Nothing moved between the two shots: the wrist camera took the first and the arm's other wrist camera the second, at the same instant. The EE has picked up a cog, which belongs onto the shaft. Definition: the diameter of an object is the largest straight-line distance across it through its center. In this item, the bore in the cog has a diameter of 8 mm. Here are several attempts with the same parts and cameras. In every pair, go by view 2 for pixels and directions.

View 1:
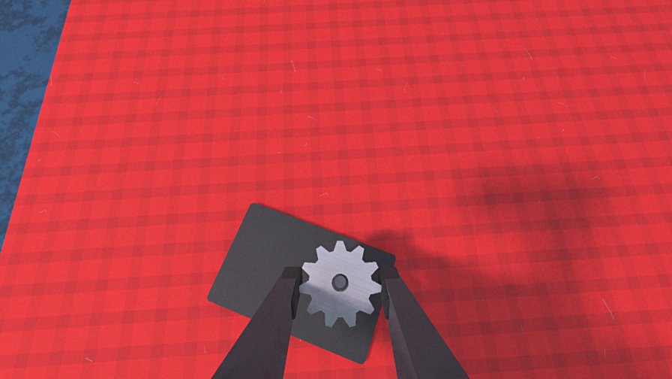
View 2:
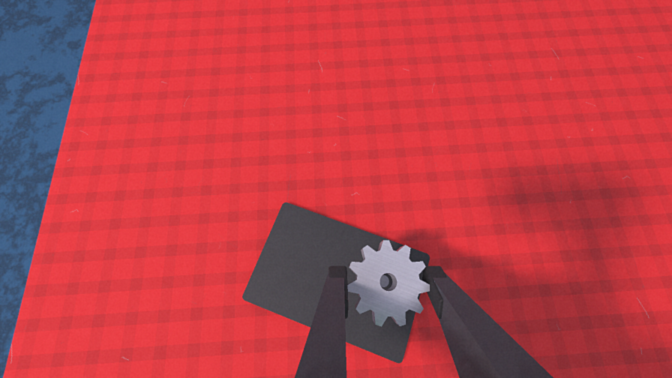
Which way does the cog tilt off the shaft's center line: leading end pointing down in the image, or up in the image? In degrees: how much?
0.0 degrees
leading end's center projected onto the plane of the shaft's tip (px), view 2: (383, 281)

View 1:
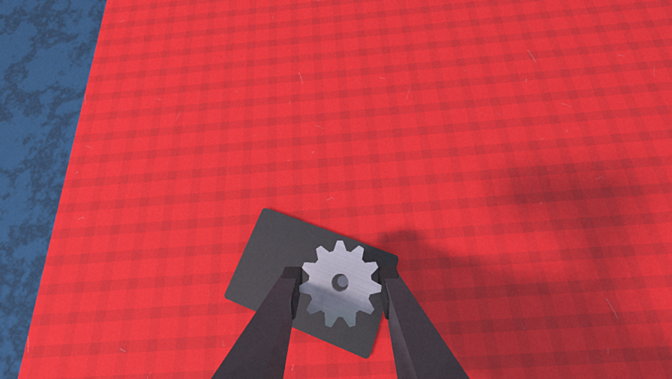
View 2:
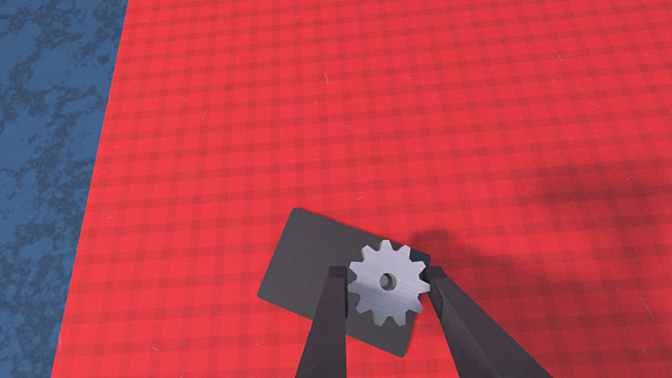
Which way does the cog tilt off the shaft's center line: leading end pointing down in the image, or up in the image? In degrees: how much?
0.3 degrees down
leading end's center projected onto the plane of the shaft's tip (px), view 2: (382, 280)

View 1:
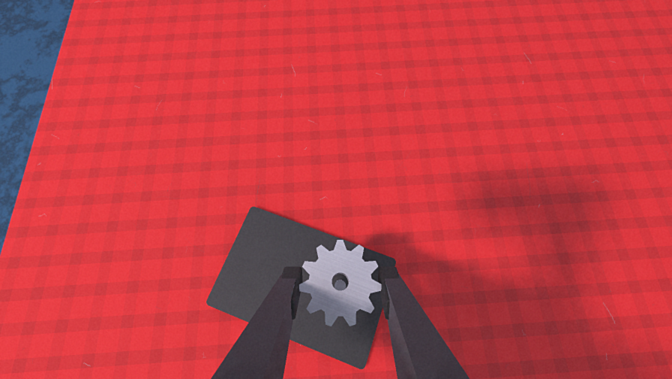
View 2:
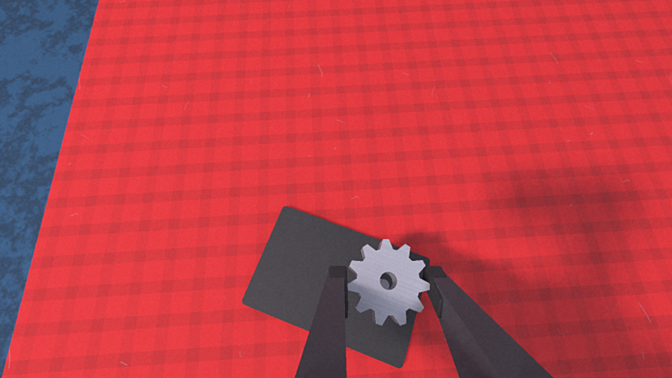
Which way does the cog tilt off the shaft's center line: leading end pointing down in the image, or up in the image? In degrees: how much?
2.2 degrees down
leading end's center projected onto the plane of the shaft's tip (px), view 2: (383, 281)
